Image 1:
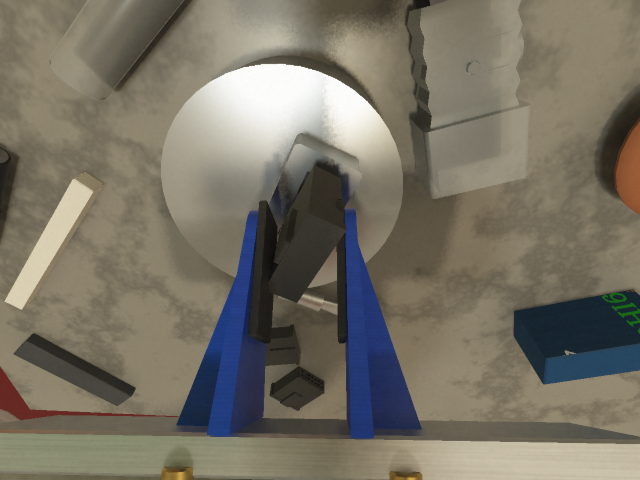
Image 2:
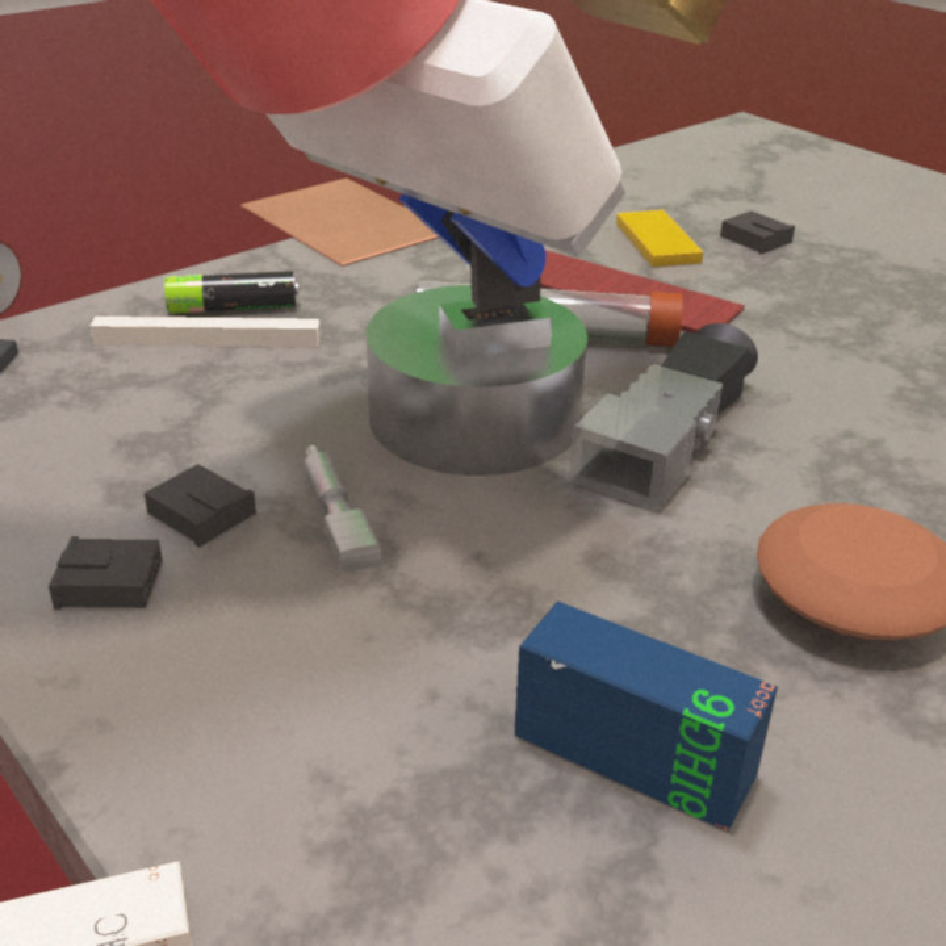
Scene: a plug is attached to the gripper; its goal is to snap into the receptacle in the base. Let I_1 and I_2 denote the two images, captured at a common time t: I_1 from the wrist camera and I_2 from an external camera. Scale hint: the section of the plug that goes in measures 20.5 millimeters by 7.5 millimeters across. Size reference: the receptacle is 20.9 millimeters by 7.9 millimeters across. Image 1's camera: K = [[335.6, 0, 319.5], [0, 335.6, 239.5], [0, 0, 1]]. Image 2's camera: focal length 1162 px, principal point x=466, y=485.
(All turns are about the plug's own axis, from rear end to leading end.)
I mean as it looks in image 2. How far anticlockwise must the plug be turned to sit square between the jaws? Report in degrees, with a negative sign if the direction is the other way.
29
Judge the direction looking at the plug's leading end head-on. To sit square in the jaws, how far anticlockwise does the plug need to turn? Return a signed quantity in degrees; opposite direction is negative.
-29
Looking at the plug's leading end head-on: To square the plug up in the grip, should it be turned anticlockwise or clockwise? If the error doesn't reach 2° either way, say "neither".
clockwise
